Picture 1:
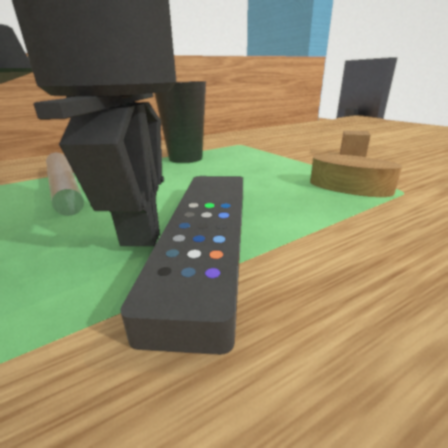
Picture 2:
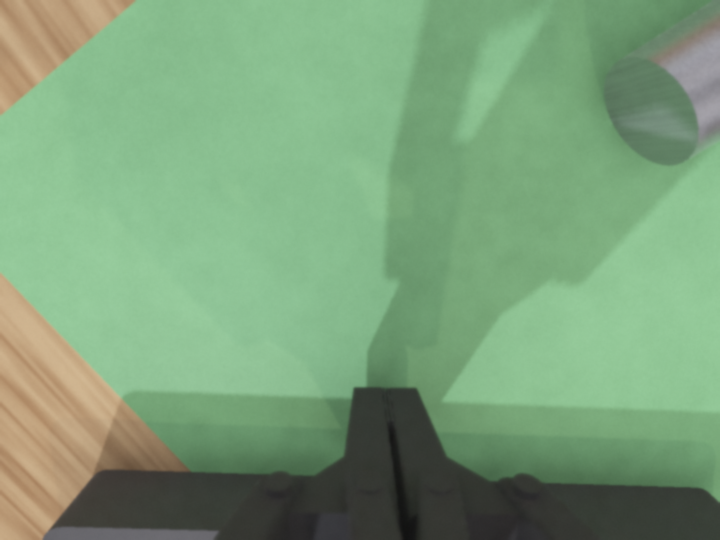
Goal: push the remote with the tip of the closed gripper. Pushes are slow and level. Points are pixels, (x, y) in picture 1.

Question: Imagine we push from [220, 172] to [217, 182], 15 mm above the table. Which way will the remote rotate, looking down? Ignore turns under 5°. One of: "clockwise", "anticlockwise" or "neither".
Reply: neither
